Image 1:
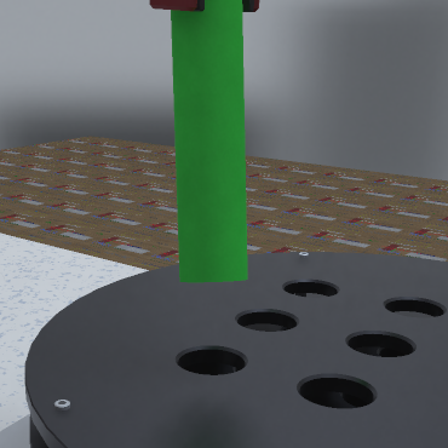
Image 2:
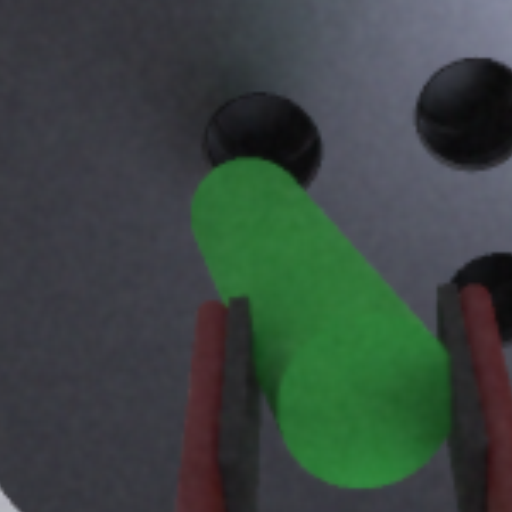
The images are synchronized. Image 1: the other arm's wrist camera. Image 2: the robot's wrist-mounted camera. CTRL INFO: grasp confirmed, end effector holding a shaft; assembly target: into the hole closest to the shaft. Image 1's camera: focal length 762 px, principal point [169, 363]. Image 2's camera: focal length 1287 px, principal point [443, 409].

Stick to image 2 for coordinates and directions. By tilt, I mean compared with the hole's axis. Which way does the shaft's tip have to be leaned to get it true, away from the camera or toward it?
Toward
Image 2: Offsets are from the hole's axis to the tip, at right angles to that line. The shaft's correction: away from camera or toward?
Toward the camera.
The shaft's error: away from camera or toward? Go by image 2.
Away from the camera.
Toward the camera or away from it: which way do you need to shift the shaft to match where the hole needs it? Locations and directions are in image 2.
Toward
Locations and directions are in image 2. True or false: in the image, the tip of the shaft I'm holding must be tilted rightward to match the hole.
True
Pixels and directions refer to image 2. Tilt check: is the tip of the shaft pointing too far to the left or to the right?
left
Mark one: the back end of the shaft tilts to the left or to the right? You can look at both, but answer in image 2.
right
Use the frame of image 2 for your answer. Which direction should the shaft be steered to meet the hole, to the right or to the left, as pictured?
It should be steered to the right.
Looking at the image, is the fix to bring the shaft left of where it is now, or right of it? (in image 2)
The fix is to bring it right.
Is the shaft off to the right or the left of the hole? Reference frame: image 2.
It's off to the left.
